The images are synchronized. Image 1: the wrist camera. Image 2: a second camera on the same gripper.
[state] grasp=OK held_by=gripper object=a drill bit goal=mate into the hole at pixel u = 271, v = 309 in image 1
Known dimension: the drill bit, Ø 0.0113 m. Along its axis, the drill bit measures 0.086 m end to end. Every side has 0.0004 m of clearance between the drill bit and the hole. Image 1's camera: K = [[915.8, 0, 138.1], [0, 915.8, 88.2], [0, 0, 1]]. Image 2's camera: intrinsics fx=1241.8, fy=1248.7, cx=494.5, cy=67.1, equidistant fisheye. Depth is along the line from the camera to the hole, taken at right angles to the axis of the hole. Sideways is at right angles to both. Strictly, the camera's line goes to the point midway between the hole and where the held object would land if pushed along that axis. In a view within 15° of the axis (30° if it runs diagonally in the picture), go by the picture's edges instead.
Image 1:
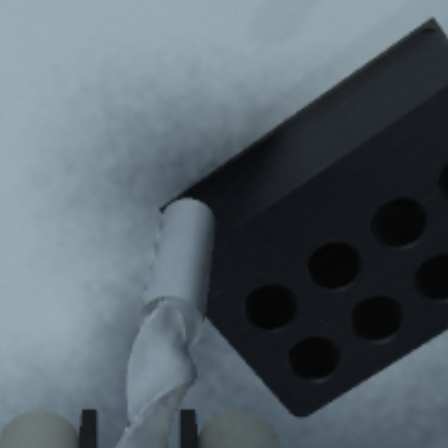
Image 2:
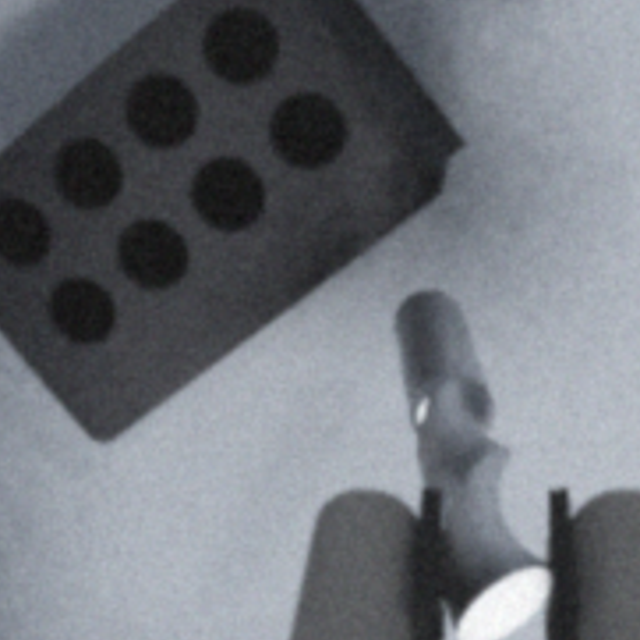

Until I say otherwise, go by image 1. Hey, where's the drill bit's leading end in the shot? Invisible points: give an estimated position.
(189, 220)
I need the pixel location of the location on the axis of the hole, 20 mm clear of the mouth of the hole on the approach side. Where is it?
(284, 361)
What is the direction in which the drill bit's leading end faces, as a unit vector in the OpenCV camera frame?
[0.13, -0.34, 0.93]
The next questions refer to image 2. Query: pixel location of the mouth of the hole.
(307, 131)
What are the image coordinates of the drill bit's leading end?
(428, 320)
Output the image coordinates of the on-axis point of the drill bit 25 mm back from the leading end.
(443, 378)
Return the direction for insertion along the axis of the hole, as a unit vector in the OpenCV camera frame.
[0.01, -0.15, 0.99]
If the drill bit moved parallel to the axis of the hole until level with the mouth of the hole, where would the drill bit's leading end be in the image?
(432, 298)
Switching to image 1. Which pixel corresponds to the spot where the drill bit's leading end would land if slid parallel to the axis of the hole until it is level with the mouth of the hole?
(186, 197)
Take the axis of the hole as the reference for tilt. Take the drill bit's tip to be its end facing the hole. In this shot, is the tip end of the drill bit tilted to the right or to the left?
It's tilted to the right.
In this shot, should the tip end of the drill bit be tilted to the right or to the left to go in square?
It should be tilted to the left.
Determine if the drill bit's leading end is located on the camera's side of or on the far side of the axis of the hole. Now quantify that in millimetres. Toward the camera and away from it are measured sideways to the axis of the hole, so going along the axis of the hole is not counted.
32.1 mm to the camera's side
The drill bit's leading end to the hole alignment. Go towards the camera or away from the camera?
away
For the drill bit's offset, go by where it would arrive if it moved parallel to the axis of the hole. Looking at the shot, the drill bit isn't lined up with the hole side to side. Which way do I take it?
Right
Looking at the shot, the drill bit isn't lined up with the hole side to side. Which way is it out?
Left
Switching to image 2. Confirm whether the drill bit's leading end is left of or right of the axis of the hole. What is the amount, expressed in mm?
29.3 mm right
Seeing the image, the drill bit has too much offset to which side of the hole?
The right
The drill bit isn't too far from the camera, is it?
Yes, it is.
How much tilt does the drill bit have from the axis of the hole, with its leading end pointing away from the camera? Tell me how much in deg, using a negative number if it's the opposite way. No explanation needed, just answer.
4.1
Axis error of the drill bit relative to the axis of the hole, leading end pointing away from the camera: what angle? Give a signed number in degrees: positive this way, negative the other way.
4.1
